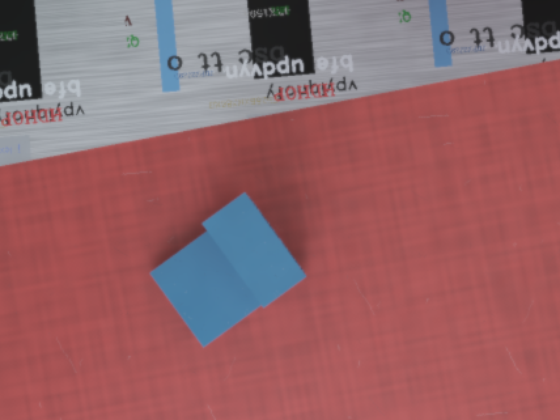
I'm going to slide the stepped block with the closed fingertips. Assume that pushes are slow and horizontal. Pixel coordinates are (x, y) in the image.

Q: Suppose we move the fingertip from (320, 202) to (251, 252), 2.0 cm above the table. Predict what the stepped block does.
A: It slides along with almost no turn.
